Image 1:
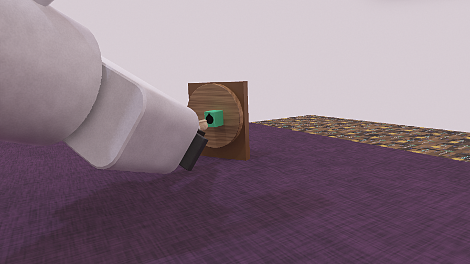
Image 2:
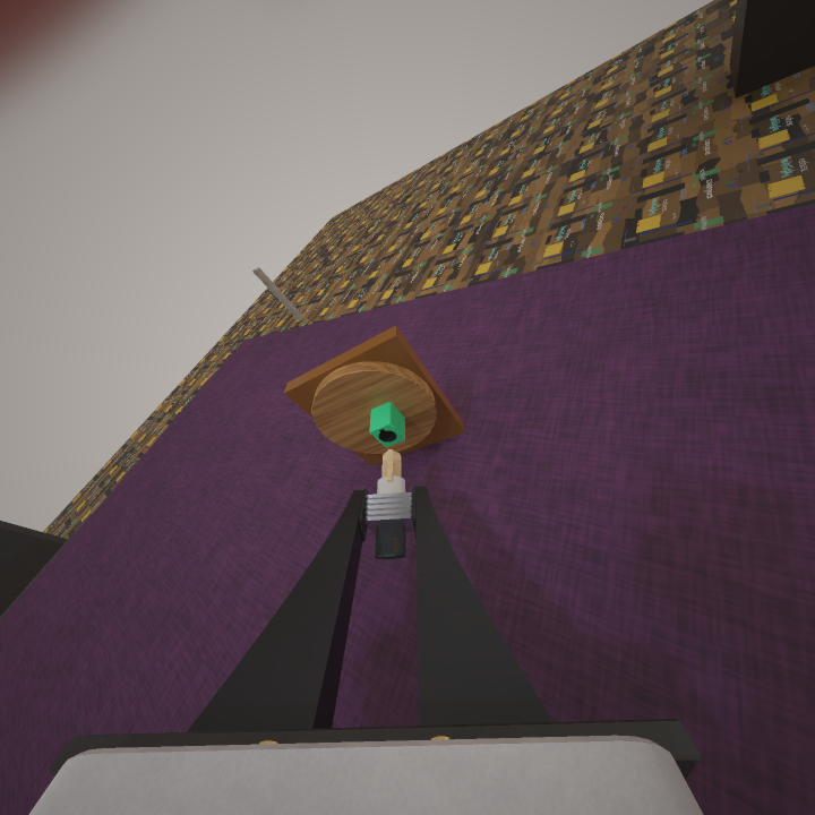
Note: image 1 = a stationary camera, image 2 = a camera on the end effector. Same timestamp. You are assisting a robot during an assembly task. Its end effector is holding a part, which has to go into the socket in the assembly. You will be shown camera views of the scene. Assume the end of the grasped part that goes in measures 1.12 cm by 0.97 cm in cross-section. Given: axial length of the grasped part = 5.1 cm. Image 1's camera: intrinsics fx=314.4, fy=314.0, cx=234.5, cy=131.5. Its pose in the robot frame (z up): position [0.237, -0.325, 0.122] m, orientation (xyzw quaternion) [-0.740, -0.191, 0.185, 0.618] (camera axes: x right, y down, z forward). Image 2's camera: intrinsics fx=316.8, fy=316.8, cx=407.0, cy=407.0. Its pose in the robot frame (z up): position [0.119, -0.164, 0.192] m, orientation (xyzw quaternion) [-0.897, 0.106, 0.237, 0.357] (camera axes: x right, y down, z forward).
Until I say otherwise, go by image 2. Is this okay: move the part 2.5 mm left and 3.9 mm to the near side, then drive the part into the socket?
No. Roll the part 25° counterclockwise, as seen from its back end. Then make that move, and slide it straight in.
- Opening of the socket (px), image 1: [209, 119]
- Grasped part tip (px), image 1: [204, 125]
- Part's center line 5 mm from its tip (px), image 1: [201, 126]
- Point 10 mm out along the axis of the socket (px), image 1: [203, 120]
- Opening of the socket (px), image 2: [387, 436]
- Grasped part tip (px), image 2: [391, 456]
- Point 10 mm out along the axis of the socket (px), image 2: [387, 451]
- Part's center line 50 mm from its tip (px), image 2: [390, 555]
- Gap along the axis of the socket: 10.0 mm
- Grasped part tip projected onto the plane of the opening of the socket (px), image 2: [392, 441]
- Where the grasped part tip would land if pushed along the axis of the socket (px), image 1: [209, 123]

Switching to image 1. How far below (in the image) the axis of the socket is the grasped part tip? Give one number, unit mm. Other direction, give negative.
4.5
